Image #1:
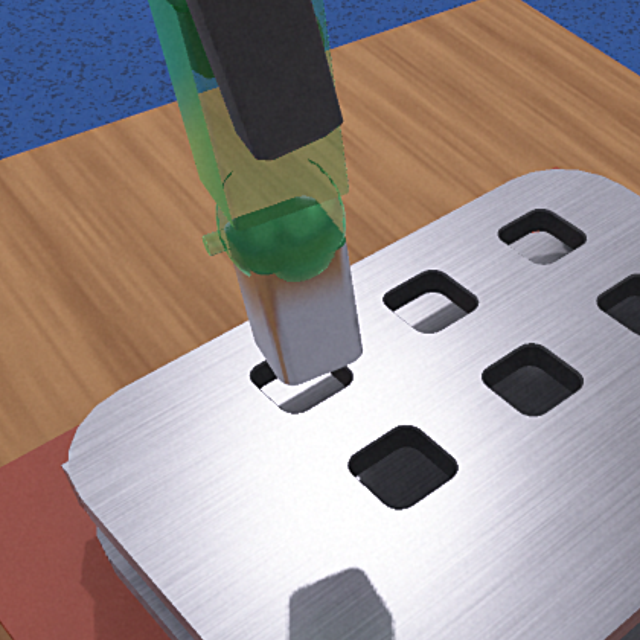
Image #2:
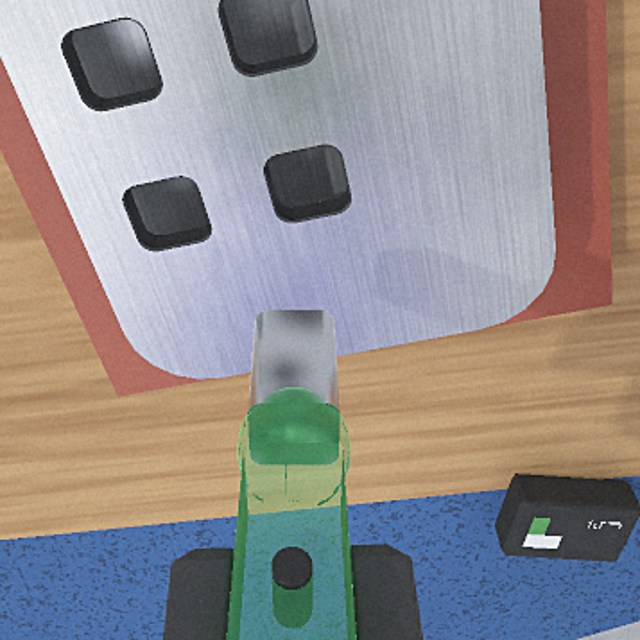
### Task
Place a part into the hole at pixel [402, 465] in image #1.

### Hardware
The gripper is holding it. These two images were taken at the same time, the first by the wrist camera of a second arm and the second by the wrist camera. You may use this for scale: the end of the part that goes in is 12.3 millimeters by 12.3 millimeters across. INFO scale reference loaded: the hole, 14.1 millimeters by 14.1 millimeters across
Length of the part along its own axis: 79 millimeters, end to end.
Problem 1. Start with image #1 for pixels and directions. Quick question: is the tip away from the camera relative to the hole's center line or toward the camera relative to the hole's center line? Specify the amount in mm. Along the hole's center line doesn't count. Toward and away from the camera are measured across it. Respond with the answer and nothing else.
toward, 1.7 mm

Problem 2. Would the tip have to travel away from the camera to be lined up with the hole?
yes

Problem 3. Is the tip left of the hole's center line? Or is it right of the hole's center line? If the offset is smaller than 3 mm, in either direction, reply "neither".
left

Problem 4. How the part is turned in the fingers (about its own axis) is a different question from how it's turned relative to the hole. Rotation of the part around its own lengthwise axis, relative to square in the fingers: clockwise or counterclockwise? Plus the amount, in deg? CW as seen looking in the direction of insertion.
0°

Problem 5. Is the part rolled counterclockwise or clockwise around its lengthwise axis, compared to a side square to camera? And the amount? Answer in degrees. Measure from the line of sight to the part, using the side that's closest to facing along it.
counterclockwise, 16°

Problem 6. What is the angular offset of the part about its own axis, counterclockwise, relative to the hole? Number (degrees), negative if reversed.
-13

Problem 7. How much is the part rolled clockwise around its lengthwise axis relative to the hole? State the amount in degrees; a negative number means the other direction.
+13

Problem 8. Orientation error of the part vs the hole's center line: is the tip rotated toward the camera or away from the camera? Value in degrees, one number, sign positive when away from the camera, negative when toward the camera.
0

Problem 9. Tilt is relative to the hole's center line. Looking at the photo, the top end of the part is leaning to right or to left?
left

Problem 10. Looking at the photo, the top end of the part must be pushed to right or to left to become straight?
right
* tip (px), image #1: [309, 347]
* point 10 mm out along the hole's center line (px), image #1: [400, 425]
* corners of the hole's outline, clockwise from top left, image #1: [342, 463], [407, 420], [463, 468], [397, 514]
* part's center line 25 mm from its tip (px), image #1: [276, 196]
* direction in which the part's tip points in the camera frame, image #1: [0.00, 0.62, 0.78]
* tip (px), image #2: [294, 338]
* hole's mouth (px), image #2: [308, 185]
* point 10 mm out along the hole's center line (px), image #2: [309, 211]
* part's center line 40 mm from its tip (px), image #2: [292, 581]
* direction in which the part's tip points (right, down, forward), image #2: [0.01, -0.53, 0.85]
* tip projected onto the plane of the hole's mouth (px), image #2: [292, 239]
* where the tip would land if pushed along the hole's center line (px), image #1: [328, 481]
